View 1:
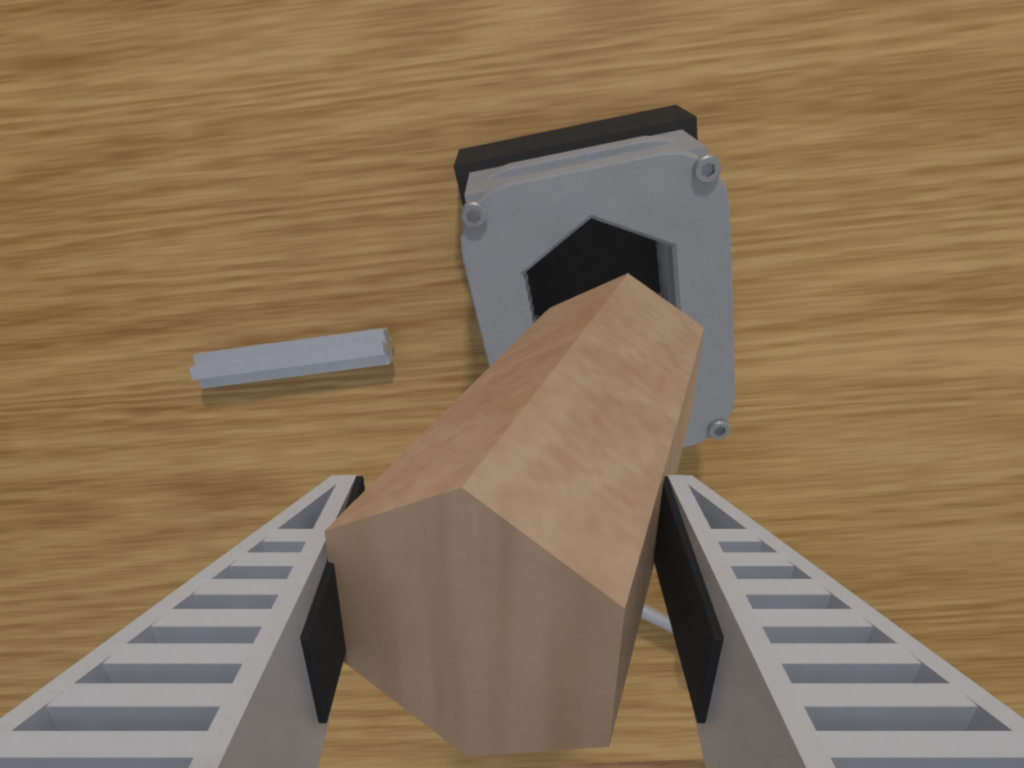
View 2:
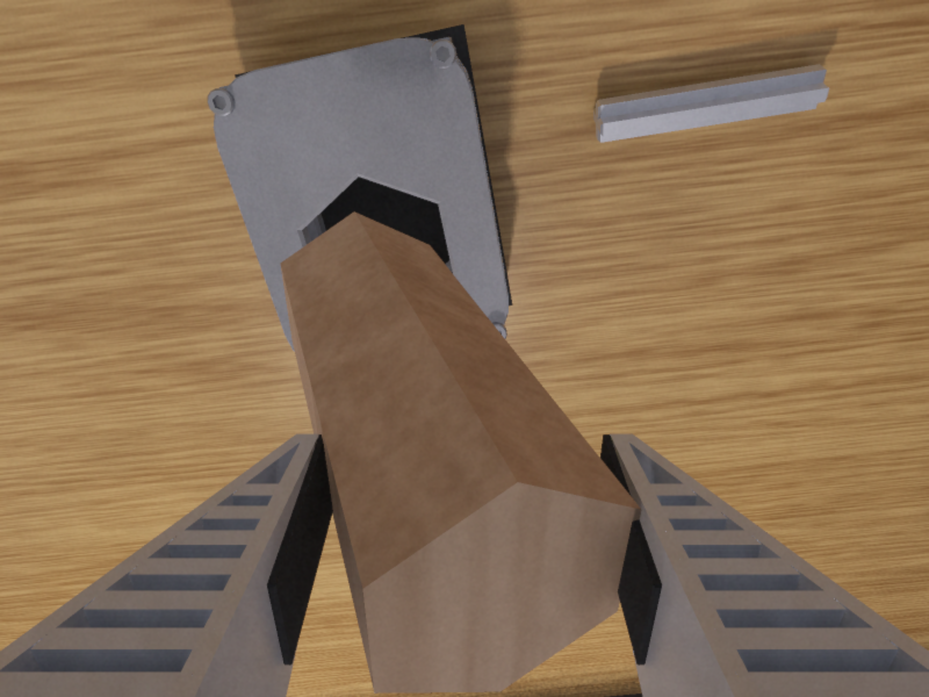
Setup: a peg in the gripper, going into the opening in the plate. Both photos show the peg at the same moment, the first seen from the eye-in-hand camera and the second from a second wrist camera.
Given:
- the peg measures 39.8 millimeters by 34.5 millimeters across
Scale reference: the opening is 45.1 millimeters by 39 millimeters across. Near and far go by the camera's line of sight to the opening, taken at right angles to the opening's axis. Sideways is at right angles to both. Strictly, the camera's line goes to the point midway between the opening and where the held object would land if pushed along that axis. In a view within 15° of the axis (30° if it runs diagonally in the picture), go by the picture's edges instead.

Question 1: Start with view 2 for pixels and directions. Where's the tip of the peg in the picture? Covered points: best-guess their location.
(360, 292)
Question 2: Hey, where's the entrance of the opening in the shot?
(379, 256)
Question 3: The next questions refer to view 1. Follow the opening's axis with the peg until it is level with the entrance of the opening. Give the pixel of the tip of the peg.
(602, 305)
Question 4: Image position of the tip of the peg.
(620, 359)
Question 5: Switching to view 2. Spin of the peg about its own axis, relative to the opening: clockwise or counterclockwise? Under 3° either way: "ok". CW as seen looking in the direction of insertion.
Clockwise
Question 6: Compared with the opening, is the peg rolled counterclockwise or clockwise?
Clockwise
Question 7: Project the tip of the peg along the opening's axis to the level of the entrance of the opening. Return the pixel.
(378, 252)
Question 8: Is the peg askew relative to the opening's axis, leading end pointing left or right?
Left
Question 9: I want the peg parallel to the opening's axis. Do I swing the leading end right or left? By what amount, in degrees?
21° right
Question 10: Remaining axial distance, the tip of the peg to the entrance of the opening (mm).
31.3 mm
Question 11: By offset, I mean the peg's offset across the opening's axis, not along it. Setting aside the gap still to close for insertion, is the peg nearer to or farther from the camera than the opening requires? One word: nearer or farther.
nearer
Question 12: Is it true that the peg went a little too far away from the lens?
No
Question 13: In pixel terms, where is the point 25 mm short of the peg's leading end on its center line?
(385, 345)
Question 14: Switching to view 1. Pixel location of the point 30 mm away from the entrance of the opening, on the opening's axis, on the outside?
(618, 351)
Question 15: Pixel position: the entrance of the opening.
(602, 300)
